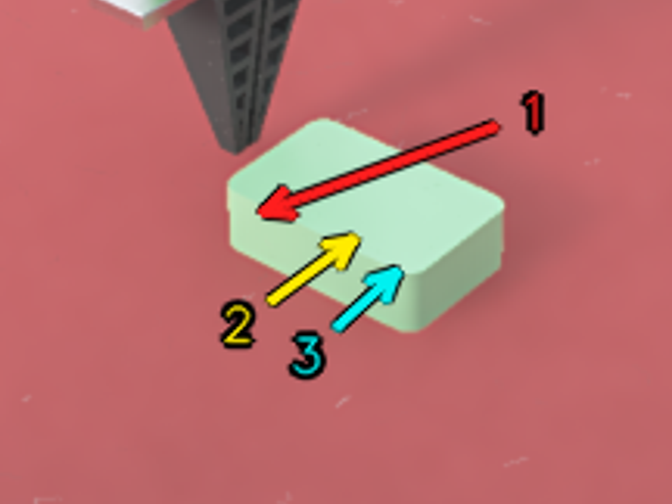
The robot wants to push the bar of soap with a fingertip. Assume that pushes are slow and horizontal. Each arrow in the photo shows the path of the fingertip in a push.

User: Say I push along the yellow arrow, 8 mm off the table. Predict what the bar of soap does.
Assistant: It slides along with almost no turn.
